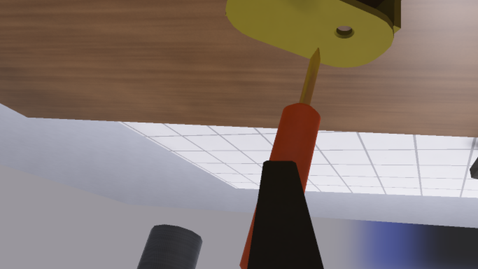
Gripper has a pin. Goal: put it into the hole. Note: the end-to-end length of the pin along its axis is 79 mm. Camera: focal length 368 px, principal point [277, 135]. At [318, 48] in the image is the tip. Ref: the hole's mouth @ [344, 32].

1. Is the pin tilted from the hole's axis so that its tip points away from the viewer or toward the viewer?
Away
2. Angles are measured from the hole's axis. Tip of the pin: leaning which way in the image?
Right
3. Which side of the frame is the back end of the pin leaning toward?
Left
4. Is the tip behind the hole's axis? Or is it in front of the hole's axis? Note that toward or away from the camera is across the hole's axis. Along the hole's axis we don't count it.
In front
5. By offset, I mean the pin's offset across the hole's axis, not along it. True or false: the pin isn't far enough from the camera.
True
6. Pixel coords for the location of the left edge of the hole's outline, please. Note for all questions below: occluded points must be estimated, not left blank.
[336, 31]
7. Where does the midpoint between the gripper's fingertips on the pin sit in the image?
[277, 178]
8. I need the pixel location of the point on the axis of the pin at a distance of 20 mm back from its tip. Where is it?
[307, 93]
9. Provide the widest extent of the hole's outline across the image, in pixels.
16
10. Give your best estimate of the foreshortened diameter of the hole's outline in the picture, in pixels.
10
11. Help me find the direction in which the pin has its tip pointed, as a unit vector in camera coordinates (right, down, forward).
[0.24, -0.85, 0.47]
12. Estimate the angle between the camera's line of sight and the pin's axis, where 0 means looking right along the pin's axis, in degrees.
47
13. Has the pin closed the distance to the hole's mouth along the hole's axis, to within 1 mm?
No
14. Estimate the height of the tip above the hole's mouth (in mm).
9.1
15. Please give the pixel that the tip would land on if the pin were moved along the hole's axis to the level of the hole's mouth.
[320, 27]
